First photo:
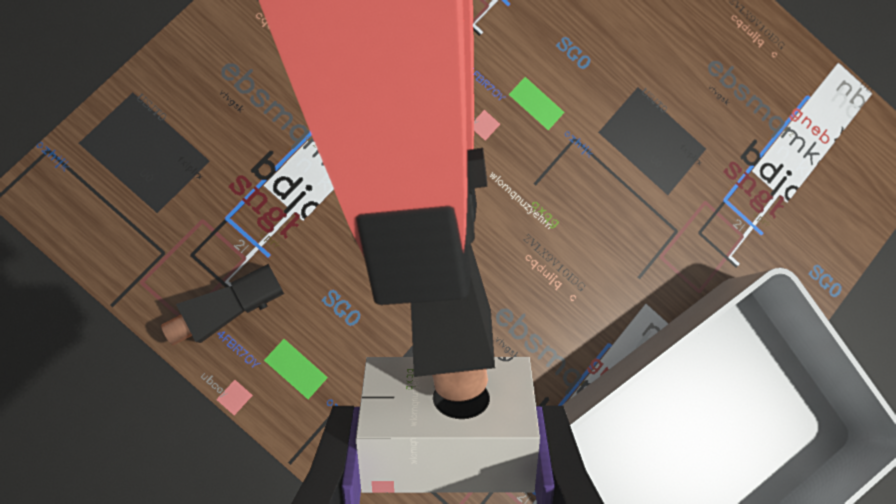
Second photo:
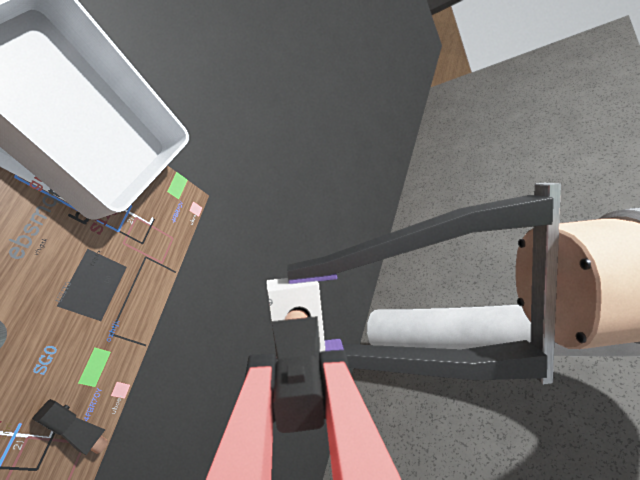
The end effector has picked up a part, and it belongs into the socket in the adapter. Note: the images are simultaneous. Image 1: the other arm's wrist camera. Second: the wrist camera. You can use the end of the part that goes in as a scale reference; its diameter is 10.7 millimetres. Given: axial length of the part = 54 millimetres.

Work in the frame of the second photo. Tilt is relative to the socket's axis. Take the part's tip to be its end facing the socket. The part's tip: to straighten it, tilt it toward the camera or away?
Away, by 7°.
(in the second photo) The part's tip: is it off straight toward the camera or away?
Toward, by 7°.
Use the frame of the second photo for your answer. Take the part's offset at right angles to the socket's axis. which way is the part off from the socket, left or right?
left
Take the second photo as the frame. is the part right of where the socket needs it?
no
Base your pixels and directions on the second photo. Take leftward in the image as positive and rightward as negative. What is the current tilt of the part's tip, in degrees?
-7°
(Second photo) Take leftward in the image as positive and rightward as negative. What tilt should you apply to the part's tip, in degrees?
7°
